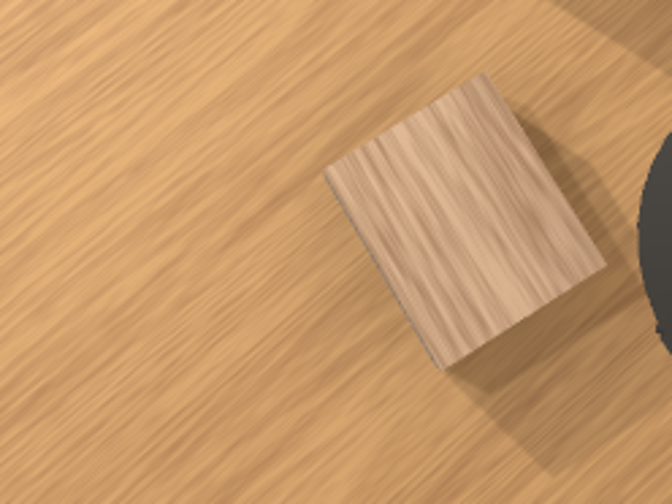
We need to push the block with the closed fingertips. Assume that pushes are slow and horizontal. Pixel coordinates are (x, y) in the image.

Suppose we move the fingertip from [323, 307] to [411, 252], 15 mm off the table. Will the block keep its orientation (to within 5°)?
Yes
